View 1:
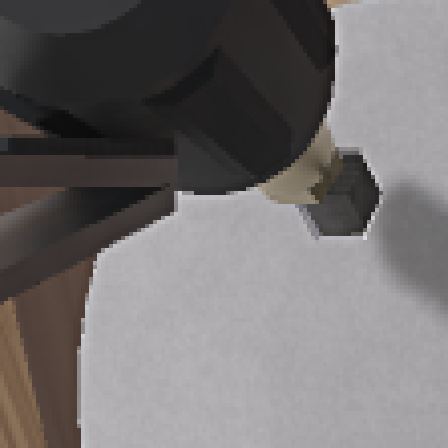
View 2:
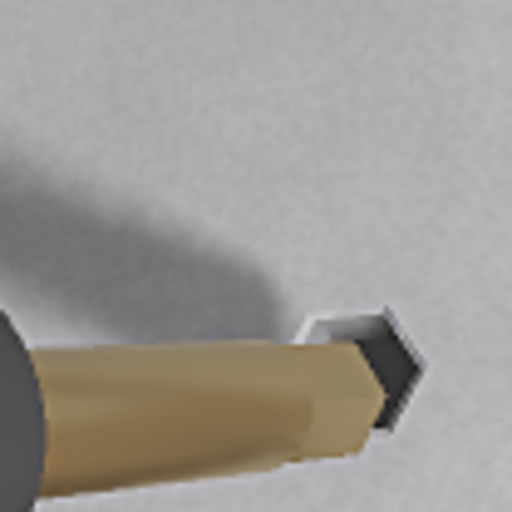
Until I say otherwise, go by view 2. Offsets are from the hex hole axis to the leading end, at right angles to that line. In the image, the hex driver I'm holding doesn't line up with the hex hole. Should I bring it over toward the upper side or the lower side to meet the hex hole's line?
upper
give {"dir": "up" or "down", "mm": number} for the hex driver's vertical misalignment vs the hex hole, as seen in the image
{"dir": "down", "mm": 3}
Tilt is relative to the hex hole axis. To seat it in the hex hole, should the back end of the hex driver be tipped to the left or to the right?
right
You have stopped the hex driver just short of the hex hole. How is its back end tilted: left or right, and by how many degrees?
Left, 22°
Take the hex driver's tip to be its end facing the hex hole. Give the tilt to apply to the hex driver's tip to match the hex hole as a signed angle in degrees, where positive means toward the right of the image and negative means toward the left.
-22°
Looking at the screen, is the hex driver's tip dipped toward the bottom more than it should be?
No
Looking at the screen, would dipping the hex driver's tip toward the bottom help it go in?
Yes
